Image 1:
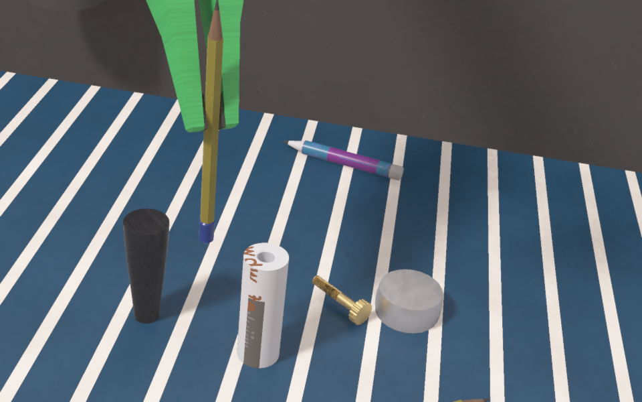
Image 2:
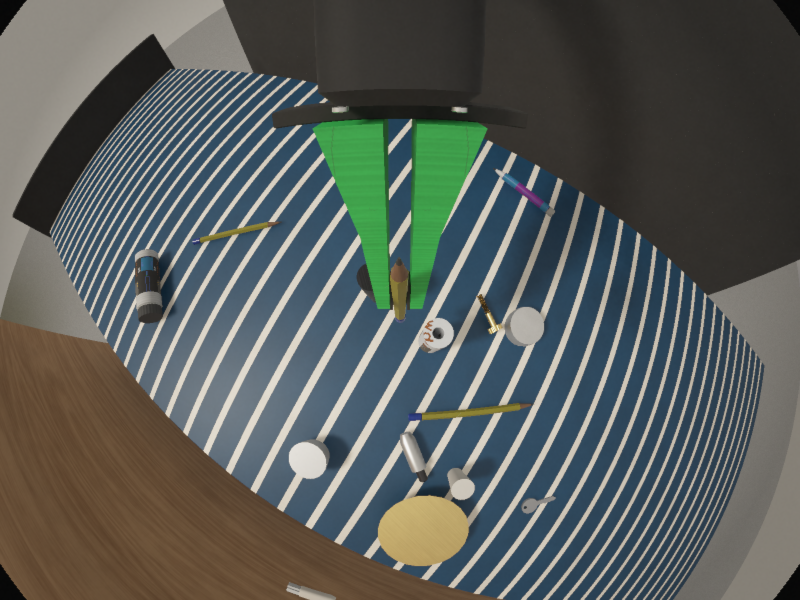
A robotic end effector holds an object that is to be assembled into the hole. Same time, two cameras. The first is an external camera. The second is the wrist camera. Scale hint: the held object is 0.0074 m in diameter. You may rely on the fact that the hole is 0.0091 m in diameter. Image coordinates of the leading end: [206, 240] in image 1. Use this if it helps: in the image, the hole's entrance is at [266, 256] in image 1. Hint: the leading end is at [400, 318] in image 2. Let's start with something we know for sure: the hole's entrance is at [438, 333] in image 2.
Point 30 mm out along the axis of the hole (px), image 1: [270, 207]
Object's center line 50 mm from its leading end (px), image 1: [210, 155]
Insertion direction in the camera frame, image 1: [-0.10, 0.83, 0.55]
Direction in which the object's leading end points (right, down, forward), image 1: [-0.10, 0.81, 0.57]
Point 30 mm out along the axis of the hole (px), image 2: [444, 327]
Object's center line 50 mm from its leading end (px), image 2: [400, 305]
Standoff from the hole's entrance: 8 mm
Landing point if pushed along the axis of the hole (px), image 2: [400, 319]
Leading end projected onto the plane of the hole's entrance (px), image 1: [205, 252]
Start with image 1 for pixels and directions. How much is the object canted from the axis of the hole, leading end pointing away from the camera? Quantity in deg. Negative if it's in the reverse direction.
1
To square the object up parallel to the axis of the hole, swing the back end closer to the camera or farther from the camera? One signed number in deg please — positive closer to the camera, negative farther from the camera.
-1
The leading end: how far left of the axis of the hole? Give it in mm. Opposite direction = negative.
30
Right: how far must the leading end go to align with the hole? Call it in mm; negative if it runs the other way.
30
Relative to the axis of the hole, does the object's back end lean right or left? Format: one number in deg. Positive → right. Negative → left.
0
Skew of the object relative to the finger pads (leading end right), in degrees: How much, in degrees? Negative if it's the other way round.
0
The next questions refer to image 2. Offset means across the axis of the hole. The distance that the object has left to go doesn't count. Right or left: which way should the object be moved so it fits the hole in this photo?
right
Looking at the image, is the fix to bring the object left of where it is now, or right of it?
The fix is to bring it right.
